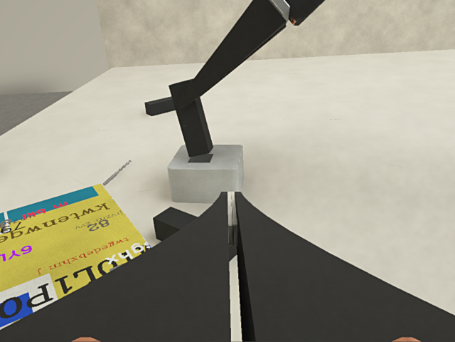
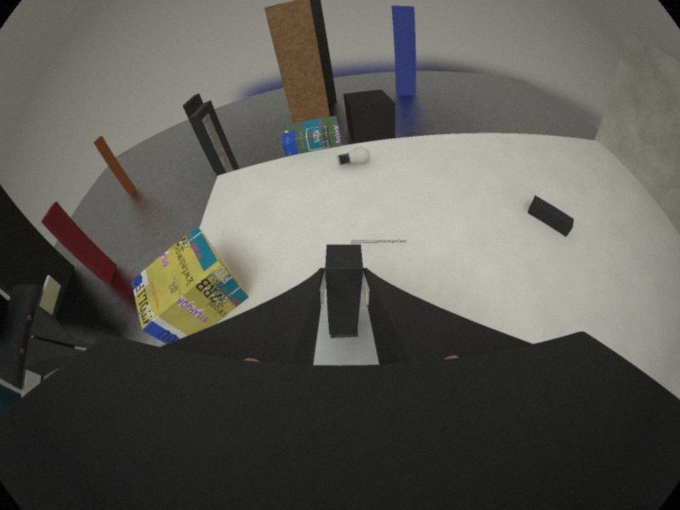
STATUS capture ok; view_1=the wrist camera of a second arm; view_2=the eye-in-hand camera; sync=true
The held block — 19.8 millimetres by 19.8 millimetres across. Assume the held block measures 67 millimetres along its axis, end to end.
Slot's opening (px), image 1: (200, 158)
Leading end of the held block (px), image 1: (201, 152)
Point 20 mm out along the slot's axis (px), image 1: (199, 138)
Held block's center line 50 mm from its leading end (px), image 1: (187, 99)
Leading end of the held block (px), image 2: (342, 323)
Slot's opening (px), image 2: (343, 324)
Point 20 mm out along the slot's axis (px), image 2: (340, 314)
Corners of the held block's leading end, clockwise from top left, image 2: (329, 312), (355, 312), (356, 334), (329, 334)
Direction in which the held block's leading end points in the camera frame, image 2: [0.00, 0.75, 0.66]
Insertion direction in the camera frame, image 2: [0.12, 0.59, 0.80]
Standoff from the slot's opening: 6 mm
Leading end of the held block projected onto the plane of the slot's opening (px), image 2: (343, 326)
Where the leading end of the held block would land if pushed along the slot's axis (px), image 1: (202, 158)
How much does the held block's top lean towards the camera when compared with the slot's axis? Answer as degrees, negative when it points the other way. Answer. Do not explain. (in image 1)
-10
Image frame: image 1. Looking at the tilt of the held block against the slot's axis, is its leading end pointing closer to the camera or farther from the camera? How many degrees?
Closer, 10°
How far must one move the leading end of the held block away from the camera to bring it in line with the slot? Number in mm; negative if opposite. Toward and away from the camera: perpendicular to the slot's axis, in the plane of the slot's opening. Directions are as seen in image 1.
0
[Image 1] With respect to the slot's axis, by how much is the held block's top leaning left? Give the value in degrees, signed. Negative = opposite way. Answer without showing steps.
10
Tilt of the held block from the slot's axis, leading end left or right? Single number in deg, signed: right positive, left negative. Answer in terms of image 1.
10
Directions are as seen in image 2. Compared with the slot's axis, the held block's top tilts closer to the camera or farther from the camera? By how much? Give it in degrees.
Farther, 10°
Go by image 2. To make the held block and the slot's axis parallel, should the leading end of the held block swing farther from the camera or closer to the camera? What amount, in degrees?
Farther, 10°
